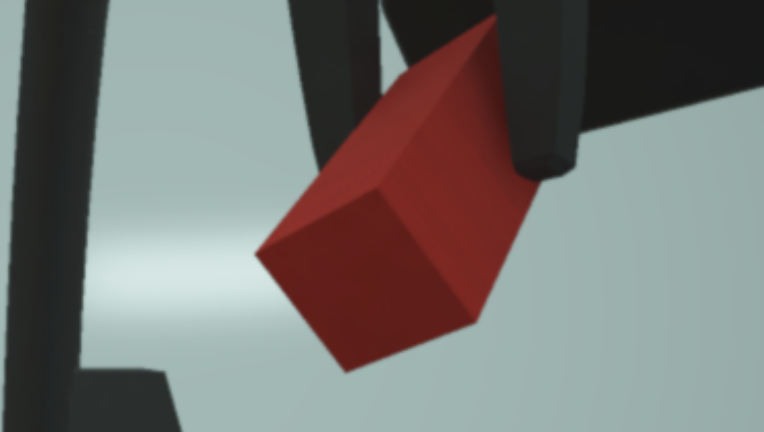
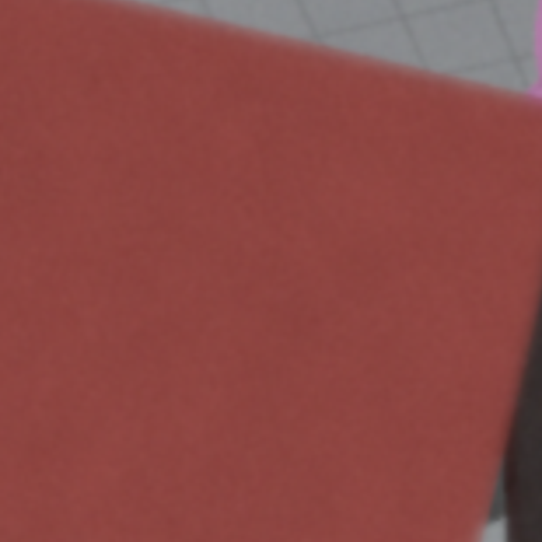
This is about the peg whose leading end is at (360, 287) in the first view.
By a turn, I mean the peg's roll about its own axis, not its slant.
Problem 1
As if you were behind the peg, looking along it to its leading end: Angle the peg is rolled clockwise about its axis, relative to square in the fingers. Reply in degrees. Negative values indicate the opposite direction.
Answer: 13

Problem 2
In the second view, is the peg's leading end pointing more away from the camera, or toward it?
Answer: away

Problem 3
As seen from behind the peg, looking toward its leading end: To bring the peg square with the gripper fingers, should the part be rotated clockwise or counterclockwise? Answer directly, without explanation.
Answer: counterclockwise
